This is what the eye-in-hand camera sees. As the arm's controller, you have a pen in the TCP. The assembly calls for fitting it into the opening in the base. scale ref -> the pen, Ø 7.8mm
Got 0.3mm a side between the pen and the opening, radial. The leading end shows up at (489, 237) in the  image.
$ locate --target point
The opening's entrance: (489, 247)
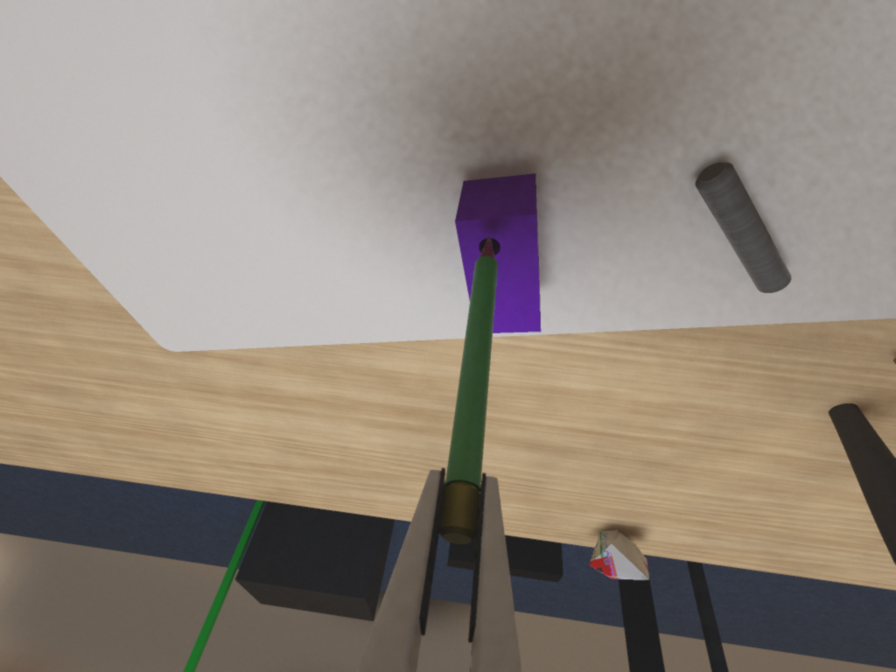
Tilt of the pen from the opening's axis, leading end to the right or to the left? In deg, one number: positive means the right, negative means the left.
0

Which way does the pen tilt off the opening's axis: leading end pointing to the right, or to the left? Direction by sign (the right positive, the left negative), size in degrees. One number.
0

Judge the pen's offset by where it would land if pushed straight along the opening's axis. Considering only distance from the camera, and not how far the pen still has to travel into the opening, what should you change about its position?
Move it farther from the camera
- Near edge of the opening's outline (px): (490, 238)
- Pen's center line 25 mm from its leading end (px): (484, 280)
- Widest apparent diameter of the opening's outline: 22 px
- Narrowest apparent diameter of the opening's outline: 18 px
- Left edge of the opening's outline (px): (478, 246)
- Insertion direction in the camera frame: [0.12, -0.72, 0.68]
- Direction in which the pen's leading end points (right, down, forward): [0.12, -0.72, 0.68]
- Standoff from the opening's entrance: 2.7 mm
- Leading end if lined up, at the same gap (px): (489, 251)
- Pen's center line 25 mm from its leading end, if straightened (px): (484, 280)
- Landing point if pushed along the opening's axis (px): (489, 233)
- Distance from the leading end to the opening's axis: 6.3 mm
